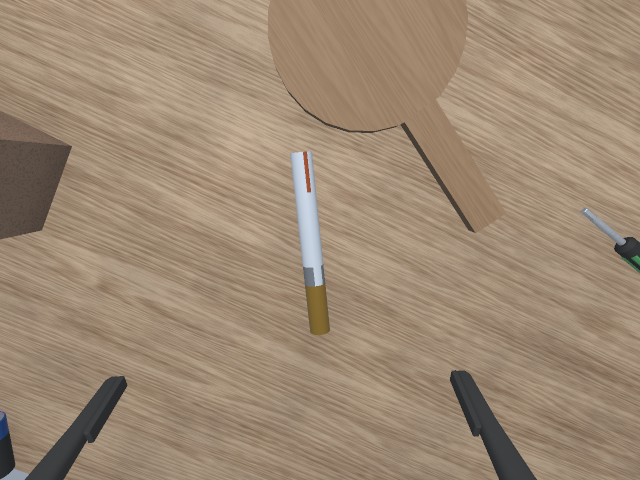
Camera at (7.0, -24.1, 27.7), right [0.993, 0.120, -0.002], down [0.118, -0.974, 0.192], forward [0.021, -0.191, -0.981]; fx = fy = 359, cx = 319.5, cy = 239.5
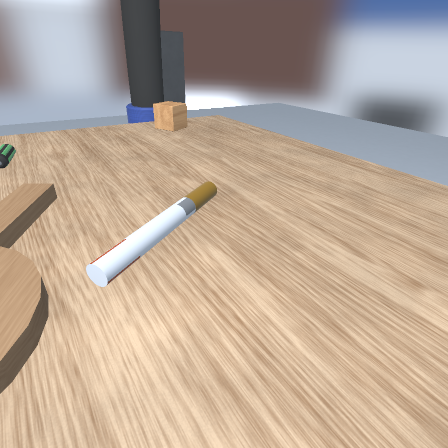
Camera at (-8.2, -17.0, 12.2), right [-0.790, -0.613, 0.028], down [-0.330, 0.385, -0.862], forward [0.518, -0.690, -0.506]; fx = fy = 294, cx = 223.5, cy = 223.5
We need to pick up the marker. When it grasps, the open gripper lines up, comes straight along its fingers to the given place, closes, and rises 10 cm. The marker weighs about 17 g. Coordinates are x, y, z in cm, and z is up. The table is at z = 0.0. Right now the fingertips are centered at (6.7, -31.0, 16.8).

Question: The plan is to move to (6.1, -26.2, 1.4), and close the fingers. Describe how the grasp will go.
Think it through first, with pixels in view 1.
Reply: Open fingertips: (231, 198) and (380, 195)
Their height above the table: 1.4 cm
Way in: clear.
The fingers overlap it by 0.2 cm from their tips.
They meet a corner or a slope.
That's too steep for friction to hold.
Answer: It slips out of the fingers as they lift.

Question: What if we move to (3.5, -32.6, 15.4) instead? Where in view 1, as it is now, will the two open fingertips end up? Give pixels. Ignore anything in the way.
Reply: (60, 386) and (346, 382)
